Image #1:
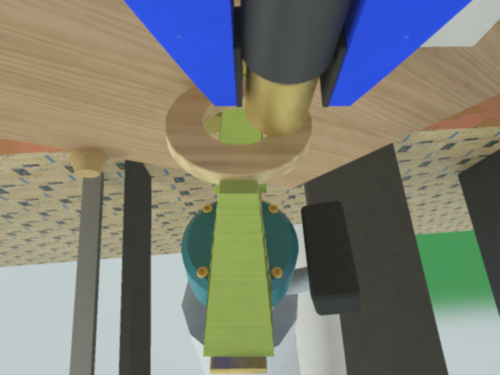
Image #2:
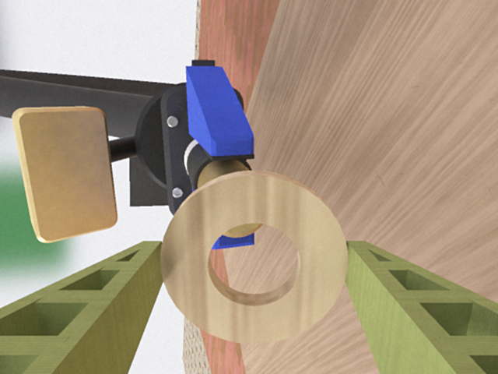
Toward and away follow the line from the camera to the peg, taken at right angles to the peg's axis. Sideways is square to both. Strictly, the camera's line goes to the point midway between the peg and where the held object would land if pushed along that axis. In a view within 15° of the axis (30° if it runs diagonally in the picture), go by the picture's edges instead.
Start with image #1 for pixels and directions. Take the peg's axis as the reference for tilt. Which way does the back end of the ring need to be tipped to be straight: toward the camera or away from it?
The back end needs to be tipped away from the camera.
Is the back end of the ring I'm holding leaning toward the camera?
Yes.
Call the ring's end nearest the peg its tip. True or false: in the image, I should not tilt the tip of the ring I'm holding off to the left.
True
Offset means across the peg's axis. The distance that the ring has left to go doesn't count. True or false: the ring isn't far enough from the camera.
False
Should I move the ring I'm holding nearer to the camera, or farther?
I should move it nearer.
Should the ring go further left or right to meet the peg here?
right
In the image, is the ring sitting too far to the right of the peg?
No
